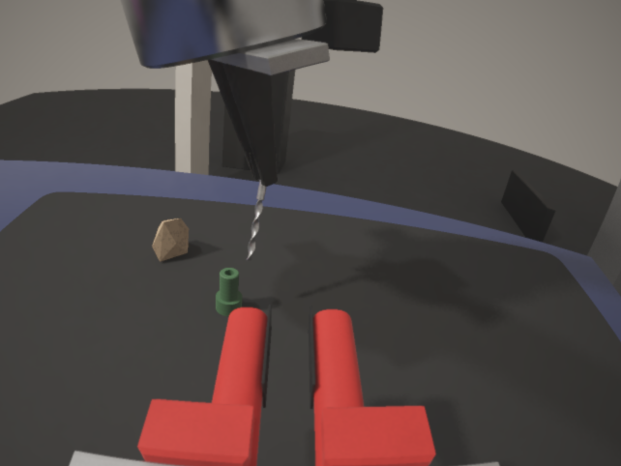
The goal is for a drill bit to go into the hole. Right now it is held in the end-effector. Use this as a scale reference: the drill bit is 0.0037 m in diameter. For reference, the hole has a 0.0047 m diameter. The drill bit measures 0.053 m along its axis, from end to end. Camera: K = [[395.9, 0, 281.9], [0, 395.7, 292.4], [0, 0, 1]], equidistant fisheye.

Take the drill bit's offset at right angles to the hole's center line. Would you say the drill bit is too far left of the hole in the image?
No

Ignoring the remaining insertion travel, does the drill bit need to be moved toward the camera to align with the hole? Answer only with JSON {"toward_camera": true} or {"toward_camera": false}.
{"toward_camera": true}

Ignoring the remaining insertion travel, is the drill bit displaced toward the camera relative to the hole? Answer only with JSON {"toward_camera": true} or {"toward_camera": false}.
{"toward_camera": false}

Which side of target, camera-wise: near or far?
Far.

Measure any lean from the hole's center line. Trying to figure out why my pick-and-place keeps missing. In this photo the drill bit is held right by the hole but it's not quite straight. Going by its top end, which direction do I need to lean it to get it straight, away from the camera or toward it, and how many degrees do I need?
Toward the camera, 21°

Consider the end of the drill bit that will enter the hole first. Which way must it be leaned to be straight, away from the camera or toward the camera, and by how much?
Away from the camera, 21°

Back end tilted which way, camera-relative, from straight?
Away from the camera.

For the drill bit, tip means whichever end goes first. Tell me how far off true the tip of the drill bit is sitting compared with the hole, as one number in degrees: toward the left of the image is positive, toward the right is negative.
7°
